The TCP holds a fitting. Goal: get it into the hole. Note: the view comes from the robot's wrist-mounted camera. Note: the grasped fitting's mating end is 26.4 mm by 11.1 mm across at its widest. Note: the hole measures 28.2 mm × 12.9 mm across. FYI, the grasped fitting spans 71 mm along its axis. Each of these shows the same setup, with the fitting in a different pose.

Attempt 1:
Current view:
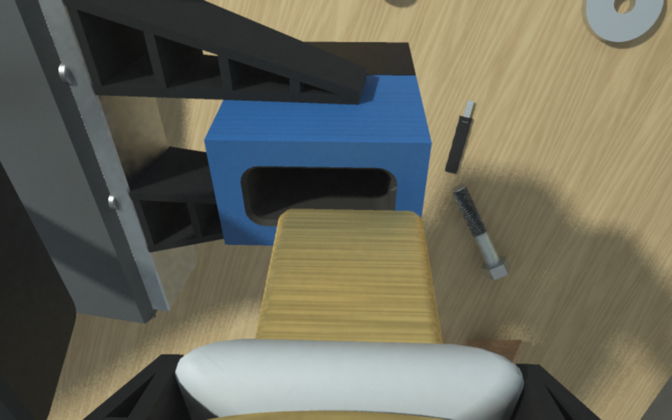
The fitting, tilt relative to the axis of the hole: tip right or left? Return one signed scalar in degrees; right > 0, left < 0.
0.0
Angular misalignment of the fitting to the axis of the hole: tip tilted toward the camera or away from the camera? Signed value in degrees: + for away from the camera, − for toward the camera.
0.0
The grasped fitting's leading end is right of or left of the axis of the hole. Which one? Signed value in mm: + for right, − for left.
6.4
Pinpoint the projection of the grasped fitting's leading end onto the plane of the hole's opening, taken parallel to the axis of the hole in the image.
x=350, y=209
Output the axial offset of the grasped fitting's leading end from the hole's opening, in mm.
6.7

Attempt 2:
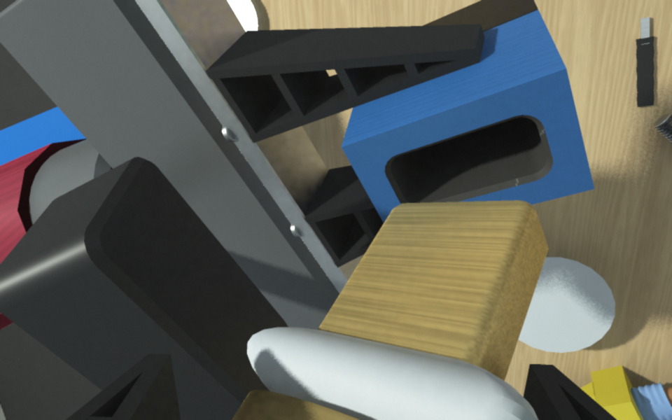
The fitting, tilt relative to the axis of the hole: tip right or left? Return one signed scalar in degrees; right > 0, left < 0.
21.3
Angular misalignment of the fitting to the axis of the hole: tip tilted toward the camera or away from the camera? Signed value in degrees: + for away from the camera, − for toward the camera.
-5.1
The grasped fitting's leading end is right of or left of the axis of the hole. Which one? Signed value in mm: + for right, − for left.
-0.5
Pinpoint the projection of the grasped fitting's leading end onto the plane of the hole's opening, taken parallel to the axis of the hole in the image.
x=463, y=177
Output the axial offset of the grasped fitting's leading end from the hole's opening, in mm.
14.1

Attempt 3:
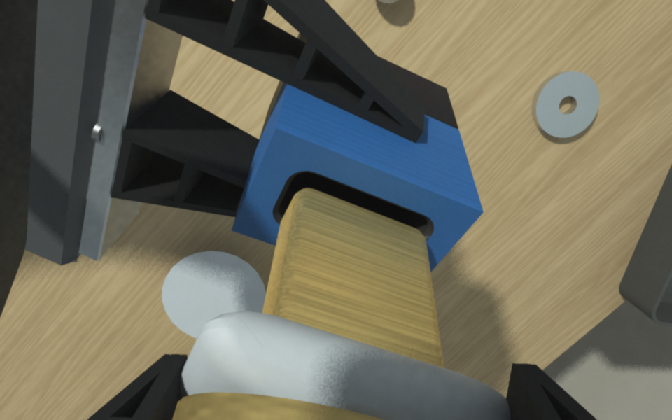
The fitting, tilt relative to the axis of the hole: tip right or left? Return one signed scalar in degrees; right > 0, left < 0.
0.3
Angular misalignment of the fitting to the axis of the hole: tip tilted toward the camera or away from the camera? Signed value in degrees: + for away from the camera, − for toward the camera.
0.1
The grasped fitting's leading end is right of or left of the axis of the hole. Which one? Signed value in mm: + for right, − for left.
0.0
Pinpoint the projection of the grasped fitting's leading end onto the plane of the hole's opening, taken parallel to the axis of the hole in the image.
x=353, y=220
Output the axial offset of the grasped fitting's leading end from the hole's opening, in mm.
2.3

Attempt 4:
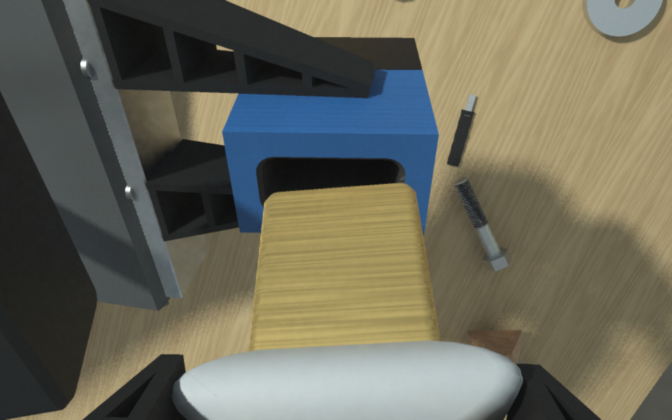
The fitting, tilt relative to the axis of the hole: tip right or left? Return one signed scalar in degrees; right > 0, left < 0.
-3.3
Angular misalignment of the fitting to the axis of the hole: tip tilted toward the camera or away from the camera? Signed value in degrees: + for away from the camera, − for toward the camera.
-10.1
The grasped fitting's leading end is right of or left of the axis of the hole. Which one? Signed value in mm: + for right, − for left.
2.2
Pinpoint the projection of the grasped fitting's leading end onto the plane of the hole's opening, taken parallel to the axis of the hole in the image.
x=342, y=168
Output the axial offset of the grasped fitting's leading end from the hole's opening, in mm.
12.5

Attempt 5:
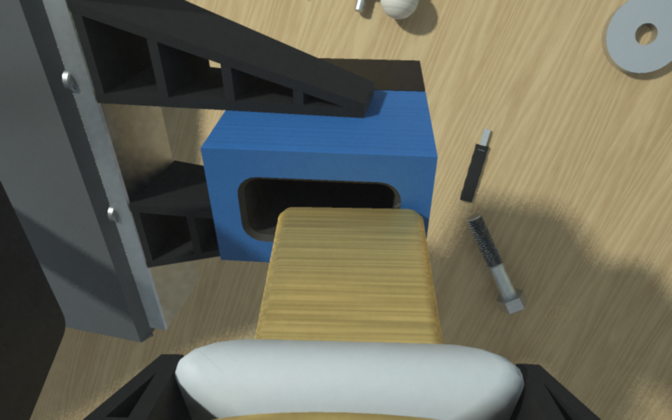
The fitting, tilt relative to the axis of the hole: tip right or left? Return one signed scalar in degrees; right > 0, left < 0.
-3.2
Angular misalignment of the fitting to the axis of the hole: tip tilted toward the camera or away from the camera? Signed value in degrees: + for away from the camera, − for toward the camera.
-4.0
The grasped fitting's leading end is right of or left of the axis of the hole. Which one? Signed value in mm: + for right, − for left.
6.3
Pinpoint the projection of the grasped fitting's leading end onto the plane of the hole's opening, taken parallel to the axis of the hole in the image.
x=350, y=226
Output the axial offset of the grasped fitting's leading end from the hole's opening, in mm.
1.1

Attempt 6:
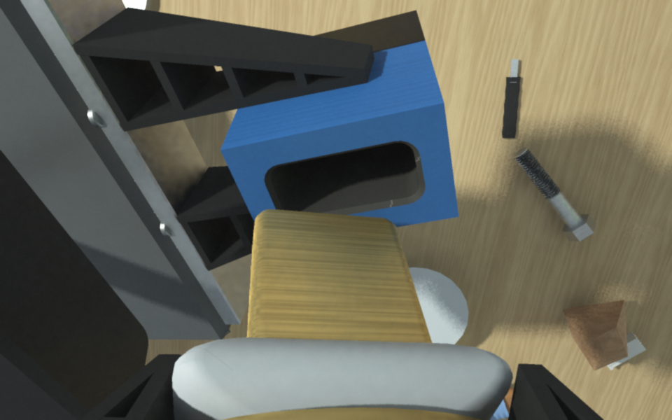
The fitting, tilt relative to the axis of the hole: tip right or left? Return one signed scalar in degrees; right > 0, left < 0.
-7.6
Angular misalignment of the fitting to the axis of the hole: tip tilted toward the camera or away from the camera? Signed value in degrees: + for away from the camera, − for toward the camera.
2.4
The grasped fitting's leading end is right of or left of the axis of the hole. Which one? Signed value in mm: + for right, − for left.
-3.4
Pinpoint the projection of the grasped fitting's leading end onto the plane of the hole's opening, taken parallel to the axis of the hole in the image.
x=325, y=209
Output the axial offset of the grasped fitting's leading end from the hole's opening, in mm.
7.7

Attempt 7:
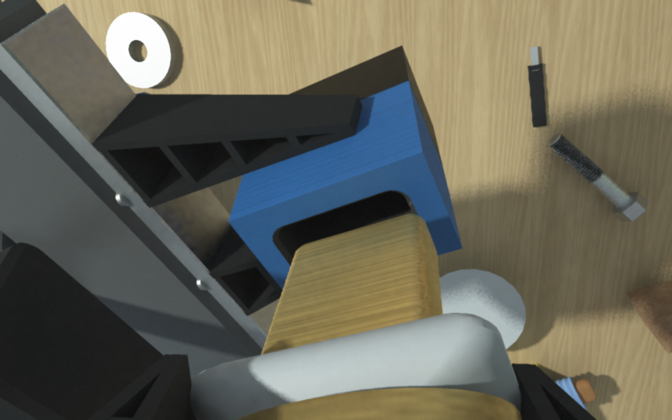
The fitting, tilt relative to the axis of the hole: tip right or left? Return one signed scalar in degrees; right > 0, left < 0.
4.9
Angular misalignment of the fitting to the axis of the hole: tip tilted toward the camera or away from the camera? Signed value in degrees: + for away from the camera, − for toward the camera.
8.9
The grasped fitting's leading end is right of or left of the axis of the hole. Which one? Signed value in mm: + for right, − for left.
3.6
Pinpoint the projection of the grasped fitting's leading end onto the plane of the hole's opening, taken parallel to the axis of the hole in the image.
x=364, y=230
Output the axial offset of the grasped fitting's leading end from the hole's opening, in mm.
5.9

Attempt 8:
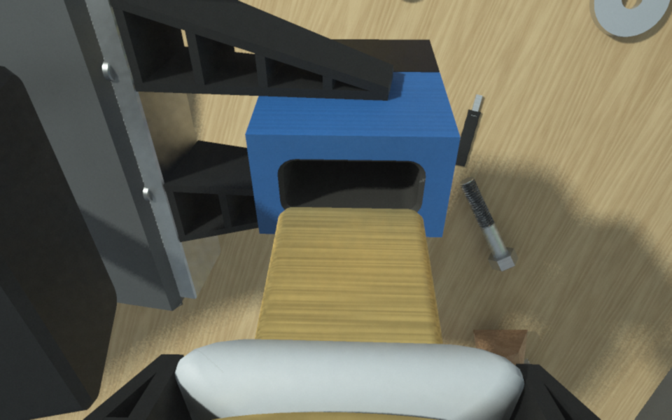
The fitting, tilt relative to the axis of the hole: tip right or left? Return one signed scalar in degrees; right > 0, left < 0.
0.0
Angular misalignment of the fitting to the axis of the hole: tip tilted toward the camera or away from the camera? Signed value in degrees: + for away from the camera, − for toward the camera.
0.0
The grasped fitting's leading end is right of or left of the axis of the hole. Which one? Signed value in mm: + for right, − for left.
0.0
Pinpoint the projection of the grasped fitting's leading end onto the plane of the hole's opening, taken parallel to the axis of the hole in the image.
x=351, y=189
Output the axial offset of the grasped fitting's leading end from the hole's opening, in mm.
12.4
